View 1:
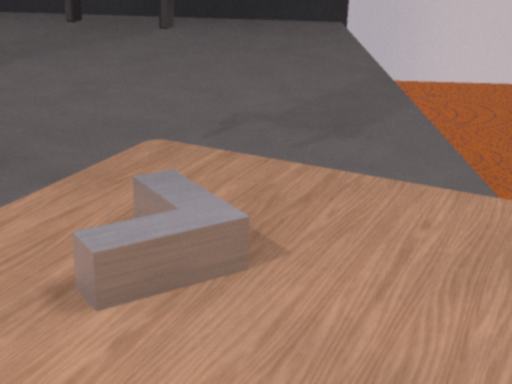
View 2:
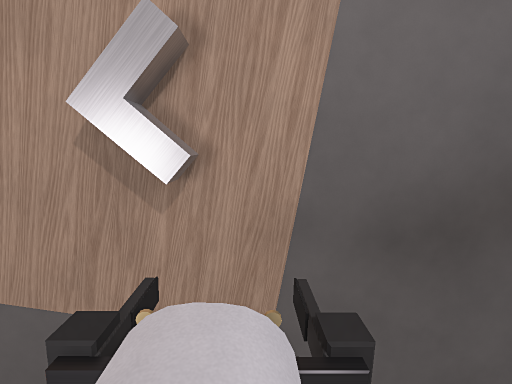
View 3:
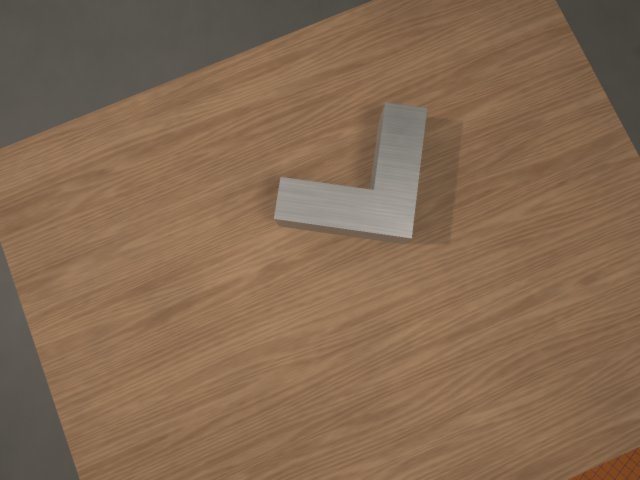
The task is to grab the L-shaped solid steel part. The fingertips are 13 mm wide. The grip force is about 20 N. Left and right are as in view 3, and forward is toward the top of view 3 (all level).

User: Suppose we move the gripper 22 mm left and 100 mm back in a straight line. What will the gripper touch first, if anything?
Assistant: Nothing
